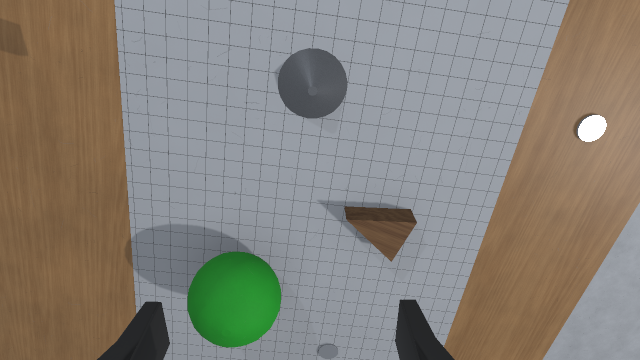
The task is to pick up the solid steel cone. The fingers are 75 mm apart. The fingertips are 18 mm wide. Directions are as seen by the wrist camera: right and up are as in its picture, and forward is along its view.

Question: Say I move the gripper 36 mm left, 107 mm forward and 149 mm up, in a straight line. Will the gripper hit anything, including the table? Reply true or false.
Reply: false

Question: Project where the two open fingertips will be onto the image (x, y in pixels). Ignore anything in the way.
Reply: [175, 7] and [301, 7]

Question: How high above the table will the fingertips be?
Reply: 31 mm

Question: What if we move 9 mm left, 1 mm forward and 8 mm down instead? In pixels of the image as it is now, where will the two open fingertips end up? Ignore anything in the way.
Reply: [141, 347] and [370, 344]

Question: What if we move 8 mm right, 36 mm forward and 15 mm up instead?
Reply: [219, 255] and [400, 254]

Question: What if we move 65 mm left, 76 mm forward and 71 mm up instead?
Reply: [98, 132] and [243, 132]
